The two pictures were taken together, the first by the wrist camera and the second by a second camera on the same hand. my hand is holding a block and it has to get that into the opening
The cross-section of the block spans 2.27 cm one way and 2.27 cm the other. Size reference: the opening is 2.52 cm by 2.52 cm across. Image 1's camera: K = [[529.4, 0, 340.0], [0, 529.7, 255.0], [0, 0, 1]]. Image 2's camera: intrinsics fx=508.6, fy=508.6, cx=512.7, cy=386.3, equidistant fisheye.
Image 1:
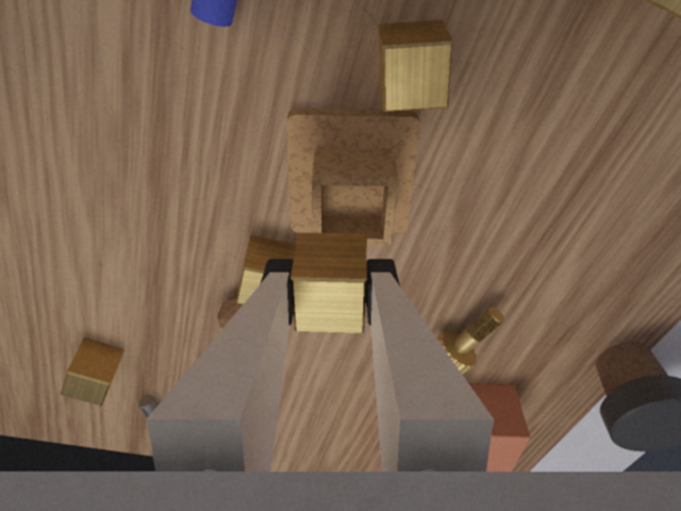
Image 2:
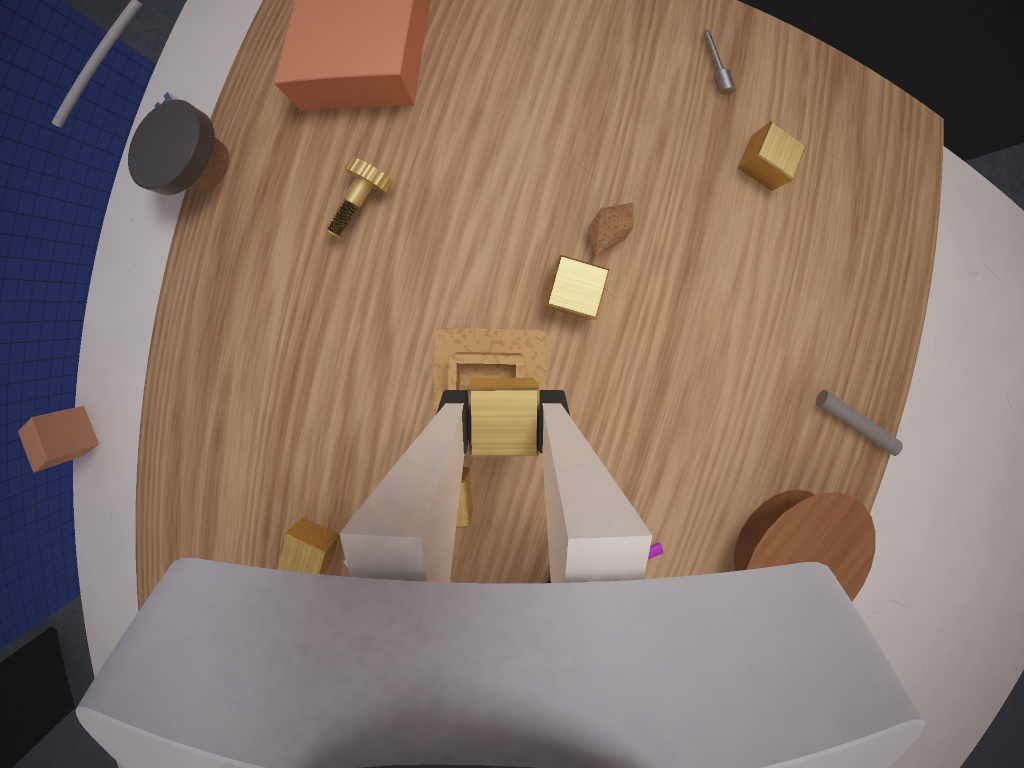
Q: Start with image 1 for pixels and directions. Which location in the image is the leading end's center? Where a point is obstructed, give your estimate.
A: (333, 258)

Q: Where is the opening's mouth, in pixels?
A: (353, 213)

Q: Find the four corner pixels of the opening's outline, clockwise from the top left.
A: (321, 185), (388, 186), (383, 239), (321, 238)

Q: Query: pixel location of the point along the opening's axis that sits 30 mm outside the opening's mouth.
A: (355, 263)

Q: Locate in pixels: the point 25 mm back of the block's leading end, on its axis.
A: (328, 308)

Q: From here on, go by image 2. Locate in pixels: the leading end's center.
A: (502, 408)

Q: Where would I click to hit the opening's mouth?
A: (485, 393)

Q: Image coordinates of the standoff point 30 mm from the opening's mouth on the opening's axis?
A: (481, 403)

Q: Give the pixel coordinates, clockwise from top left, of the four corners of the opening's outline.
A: (456, 363), (516, 364), (514, 423), (455, 421)

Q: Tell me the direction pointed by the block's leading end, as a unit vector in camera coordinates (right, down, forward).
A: [-0.04, -0.15, 0.99]

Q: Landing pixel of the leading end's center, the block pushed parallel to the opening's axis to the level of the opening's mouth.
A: (503, 397)

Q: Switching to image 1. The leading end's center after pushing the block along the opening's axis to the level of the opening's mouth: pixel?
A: (333, 209)

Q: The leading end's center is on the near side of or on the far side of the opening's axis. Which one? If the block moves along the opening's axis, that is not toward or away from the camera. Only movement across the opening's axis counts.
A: Near side

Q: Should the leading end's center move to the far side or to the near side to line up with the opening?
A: Far side

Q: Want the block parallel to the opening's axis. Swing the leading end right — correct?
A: No

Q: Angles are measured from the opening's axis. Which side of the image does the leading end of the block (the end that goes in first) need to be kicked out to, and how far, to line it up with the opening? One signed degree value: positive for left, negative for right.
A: 2°

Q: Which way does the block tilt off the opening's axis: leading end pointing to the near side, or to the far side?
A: Far side

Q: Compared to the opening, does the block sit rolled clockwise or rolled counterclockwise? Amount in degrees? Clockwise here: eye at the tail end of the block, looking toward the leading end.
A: Counterclockwise, 1°

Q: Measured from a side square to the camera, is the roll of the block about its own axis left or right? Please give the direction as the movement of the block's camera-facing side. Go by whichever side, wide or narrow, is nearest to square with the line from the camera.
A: Left
